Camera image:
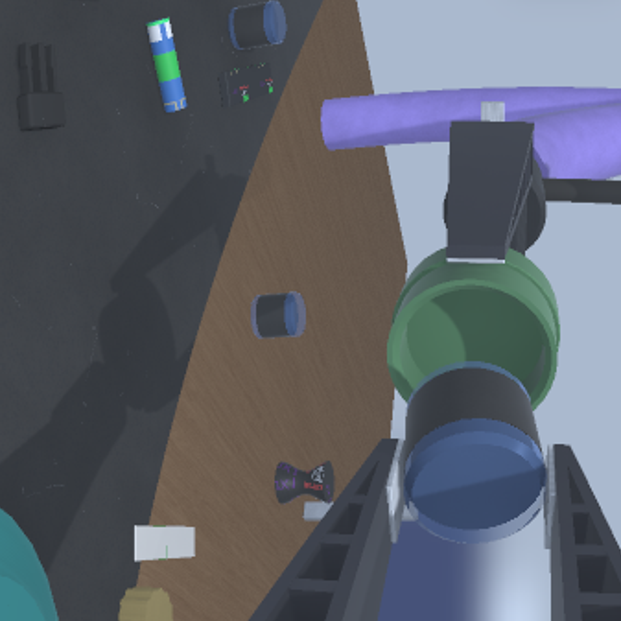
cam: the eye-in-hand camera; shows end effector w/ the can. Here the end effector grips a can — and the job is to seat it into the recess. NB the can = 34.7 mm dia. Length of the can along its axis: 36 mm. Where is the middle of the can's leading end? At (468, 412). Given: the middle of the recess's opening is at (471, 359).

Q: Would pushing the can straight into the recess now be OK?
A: No. Tilt the can's back end 7° left, pivoting on its leading end. Shift the can 7 mm closer to the camera. Then push it straight in.
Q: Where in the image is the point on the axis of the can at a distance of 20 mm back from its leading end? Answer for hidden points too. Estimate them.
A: (472, 455)
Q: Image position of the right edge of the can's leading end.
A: (522, 416)
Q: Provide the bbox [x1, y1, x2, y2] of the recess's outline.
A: [399, 292, 544, 421]
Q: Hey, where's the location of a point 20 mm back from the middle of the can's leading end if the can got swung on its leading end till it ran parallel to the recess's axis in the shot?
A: (463, 452)
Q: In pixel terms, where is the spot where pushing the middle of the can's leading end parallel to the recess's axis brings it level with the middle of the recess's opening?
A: (472, 381)
